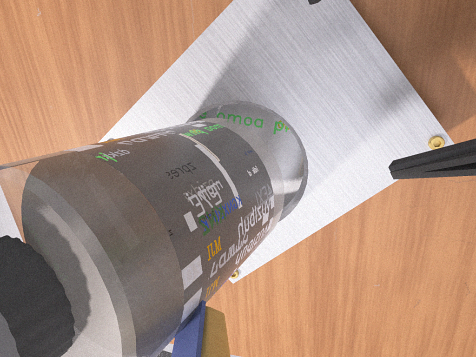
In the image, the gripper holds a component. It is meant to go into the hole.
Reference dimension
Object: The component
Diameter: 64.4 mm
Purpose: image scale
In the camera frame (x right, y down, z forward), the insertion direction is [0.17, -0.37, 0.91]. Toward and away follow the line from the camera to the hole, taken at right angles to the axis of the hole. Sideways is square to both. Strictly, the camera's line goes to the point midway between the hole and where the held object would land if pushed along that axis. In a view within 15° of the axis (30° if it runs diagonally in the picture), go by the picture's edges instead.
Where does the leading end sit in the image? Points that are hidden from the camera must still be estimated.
[222, 185]
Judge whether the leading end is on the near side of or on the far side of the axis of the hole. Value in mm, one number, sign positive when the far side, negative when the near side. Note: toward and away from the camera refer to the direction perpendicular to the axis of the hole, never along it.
5.9
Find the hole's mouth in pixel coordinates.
[237, 170]
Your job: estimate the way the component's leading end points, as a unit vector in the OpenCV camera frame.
[0.46, -0.27, 0.85]
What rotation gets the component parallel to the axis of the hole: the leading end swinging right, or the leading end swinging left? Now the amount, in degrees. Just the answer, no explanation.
left, 17°
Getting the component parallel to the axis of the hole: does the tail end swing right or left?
right
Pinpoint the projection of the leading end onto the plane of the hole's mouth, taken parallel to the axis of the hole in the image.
[226, 177]
